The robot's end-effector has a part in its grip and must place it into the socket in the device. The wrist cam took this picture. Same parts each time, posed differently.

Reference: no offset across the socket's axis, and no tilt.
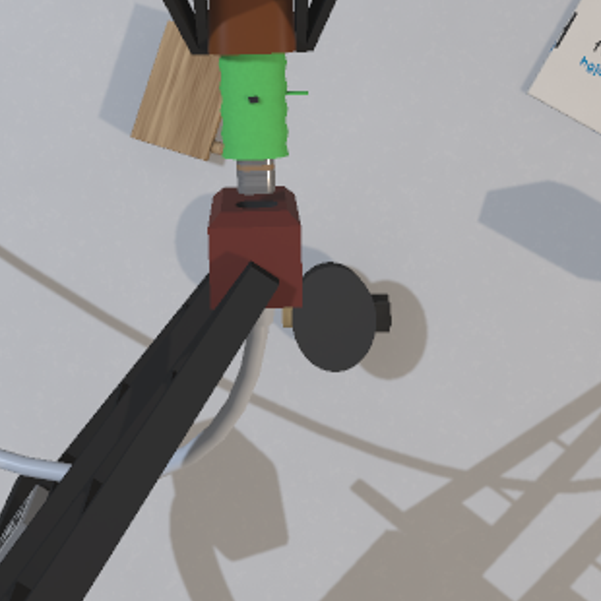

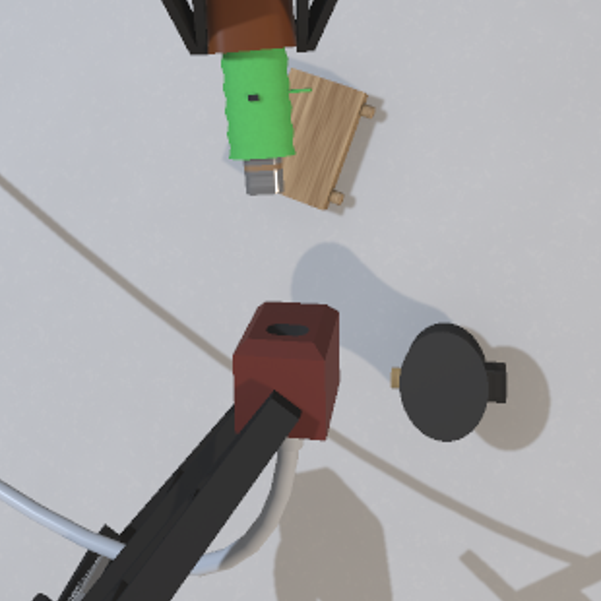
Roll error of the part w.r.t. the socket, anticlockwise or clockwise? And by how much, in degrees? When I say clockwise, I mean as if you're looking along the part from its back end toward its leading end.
Anticlockwise, 2°

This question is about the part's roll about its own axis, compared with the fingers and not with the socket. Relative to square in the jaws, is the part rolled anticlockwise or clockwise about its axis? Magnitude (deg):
Clockwise, 10°
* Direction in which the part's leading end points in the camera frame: [0.09, 0.99, 0.08]

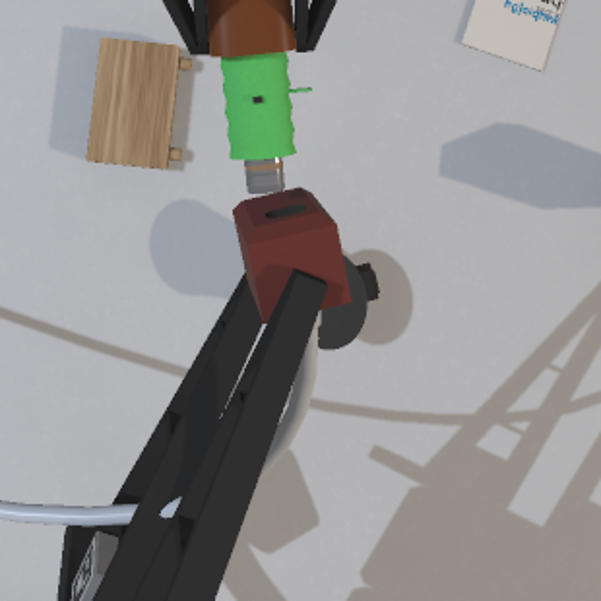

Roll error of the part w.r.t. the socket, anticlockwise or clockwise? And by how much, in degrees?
Clockwise, 8°

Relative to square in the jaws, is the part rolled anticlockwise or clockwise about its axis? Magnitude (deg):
0°
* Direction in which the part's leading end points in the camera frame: [0.09, 0.98, 0.18]

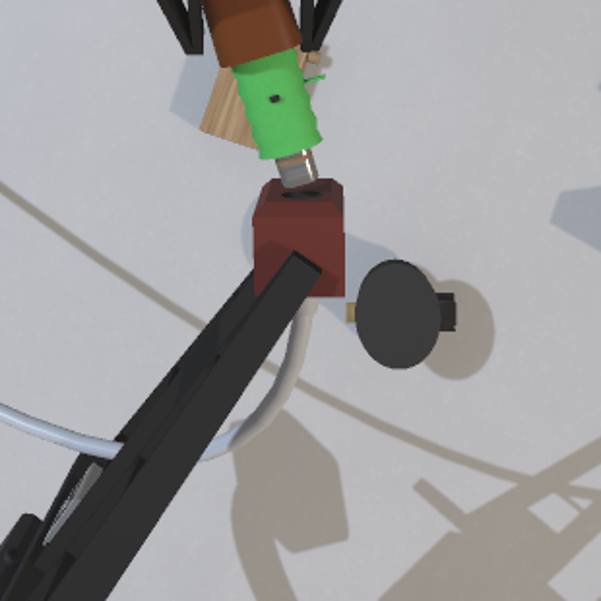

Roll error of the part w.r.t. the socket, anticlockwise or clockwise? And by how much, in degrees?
Anticlockwise, 5°

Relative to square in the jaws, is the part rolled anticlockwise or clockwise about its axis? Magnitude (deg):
Anticlockwise, 1°
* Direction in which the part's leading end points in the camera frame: [0.30, 0.92, 0.26]

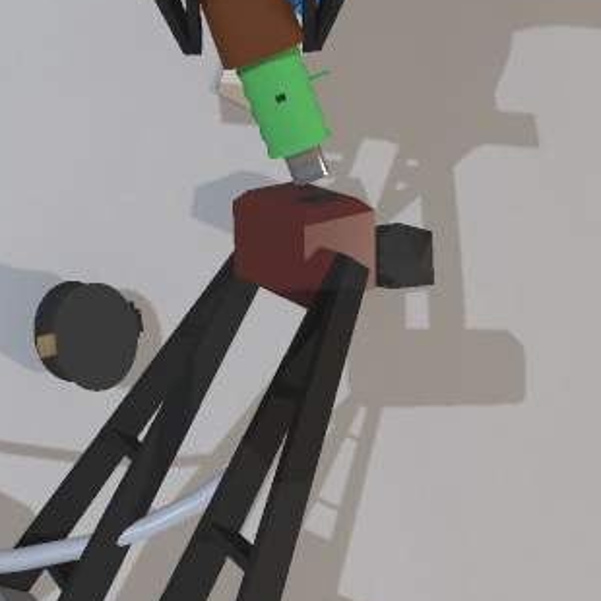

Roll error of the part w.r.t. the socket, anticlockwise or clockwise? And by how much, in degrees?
Clockwise, 34°

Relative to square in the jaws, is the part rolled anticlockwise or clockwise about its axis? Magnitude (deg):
Anticlockwise, 1°
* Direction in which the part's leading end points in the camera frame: [0.36, 0.90, 0.27]

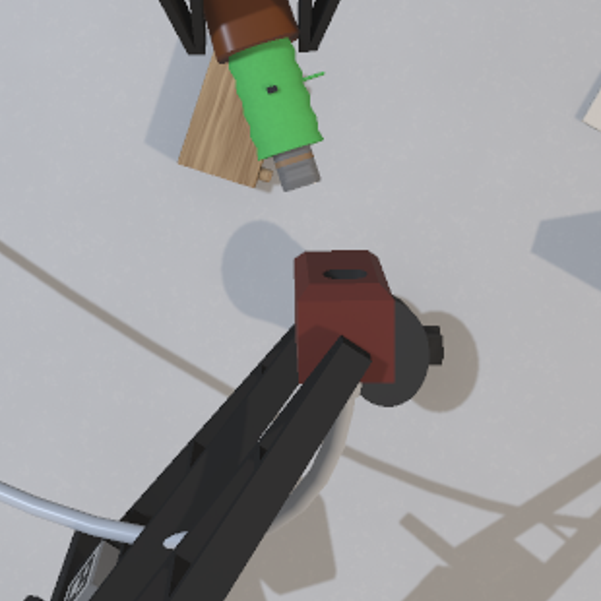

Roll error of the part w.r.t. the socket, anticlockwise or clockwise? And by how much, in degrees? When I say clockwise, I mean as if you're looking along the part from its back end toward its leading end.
Anticlockwise, 1°

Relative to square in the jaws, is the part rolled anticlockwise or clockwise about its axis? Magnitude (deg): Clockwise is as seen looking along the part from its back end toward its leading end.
Clockwise, 2°
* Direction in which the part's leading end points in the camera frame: [0.30, 0.95, -0.10]

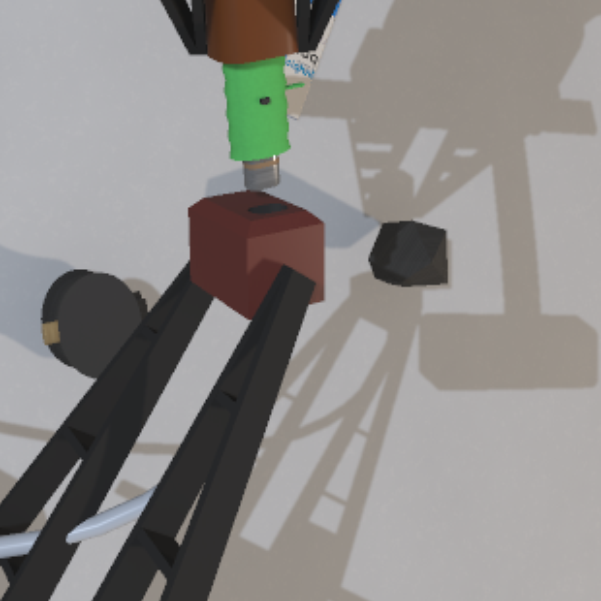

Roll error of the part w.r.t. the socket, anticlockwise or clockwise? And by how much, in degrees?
Clockwise, 5°

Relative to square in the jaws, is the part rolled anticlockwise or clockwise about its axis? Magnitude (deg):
Anticlockwise, 26°
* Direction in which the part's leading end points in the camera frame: [0.07, 0.94, 0.32]
